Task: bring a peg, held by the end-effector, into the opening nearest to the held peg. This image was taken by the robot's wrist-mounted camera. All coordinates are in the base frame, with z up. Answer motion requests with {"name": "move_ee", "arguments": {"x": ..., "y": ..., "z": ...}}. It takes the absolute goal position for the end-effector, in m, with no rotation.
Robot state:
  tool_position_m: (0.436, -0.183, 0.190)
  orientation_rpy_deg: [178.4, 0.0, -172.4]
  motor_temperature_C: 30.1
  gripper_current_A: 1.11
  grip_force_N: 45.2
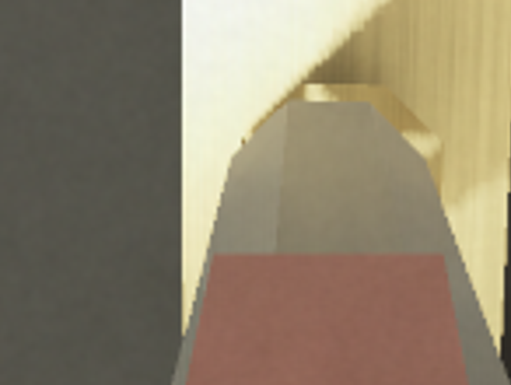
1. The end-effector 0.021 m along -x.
{"name": "move_ee", "arguments": {"x": 0.415, "y": -0.183, "z": 0.190}}
